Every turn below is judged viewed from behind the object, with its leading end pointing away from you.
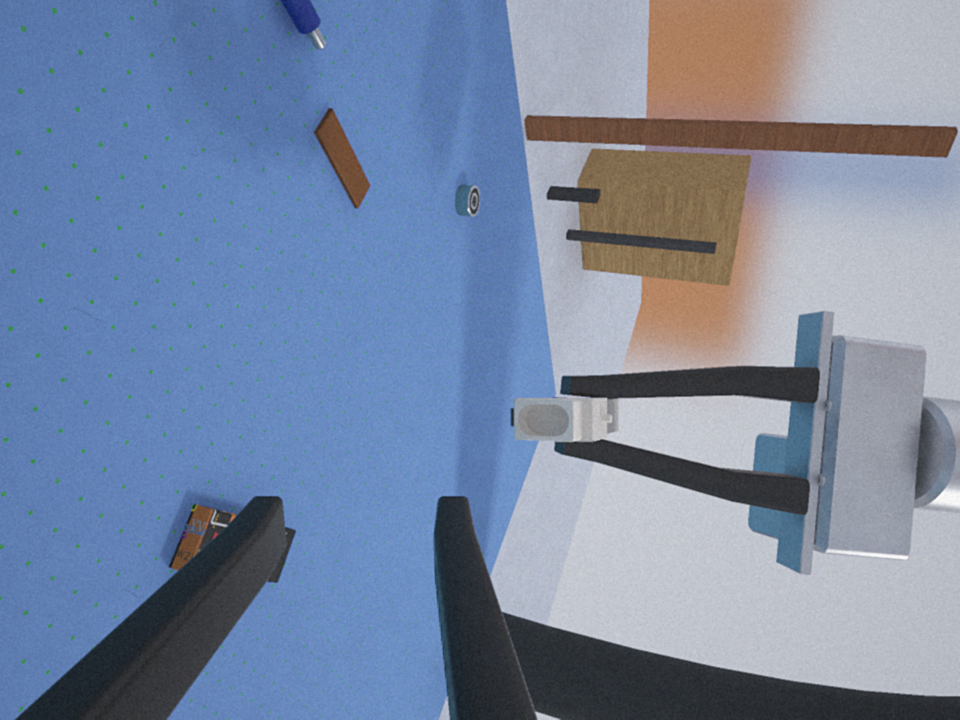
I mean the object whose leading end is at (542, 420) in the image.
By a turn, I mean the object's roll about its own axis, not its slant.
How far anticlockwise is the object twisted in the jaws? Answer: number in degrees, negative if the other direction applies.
-6
